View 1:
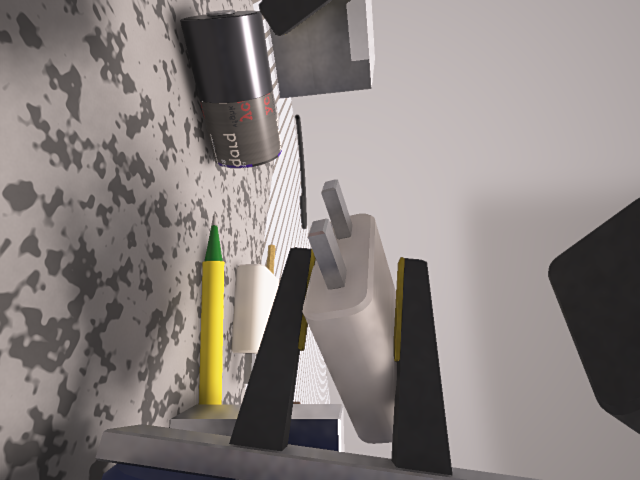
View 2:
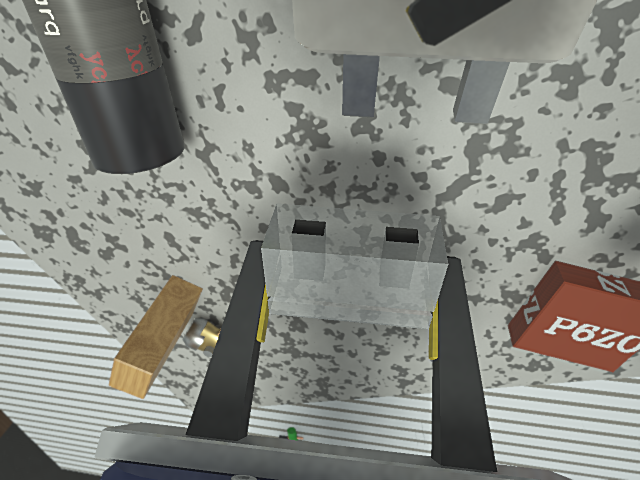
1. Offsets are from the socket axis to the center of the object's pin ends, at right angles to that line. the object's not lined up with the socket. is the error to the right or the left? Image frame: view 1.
to the left
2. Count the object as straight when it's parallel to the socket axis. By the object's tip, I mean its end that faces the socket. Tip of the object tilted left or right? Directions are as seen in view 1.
Left
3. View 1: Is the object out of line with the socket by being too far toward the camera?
Yes
